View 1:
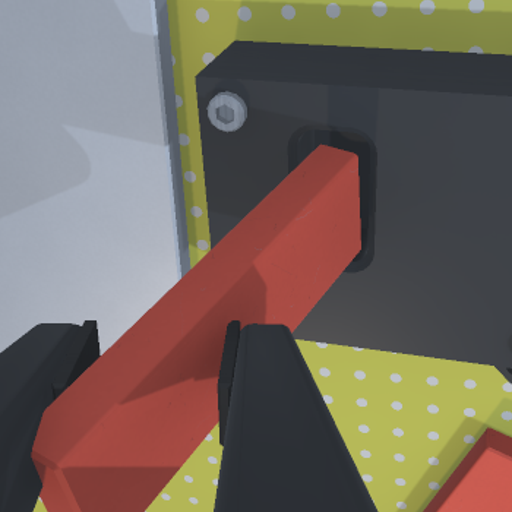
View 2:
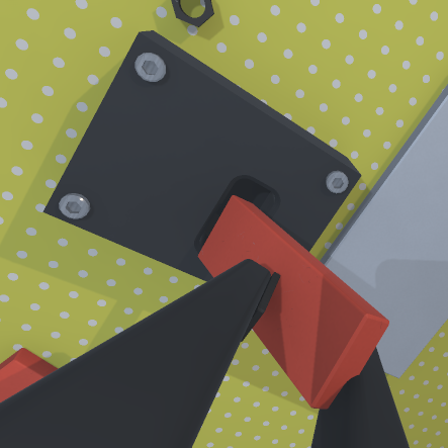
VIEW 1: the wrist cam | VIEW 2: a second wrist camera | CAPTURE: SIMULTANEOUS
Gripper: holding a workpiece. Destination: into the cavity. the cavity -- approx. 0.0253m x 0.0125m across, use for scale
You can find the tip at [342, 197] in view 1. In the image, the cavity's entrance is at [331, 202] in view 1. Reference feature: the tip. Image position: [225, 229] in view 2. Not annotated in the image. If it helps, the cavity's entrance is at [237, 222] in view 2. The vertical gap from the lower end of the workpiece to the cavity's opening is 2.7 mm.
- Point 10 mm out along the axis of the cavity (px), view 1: [319, 230]
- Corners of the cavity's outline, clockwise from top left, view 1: [295, 131], [369, 137], [366, 268], [298, 260]
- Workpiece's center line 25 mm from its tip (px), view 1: [258, 289]
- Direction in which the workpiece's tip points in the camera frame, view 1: [0.52, -0.57, 0.63]
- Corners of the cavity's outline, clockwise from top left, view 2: [240, 175], [279, 197], [235, 266], [195, 247]
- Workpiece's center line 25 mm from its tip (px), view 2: [261, 268]
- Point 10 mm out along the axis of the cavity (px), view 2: [237, 236]
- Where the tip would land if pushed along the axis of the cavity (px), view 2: [225, 225]
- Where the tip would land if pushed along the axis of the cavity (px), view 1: [345, 190]

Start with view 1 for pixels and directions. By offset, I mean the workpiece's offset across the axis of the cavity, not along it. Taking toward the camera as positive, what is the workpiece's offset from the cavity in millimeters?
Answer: 3.2 mm

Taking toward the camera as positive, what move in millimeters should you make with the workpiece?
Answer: -3.2 mm

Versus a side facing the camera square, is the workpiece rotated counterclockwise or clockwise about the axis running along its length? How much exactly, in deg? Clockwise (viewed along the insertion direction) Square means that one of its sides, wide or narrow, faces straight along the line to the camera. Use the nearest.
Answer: 35 deg counterclockwise

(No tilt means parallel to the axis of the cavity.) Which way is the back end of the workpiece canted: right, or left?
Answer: It's canted left.

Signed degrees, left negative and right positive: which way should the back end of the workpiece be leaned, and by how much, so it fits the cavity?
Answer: +14°

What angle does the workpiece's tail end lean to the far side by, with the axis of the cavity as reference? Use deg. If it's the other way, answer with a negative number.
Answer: +16

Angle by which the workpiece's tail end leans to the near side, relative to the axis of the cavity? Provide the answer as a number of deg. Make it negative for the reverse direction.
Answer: -16
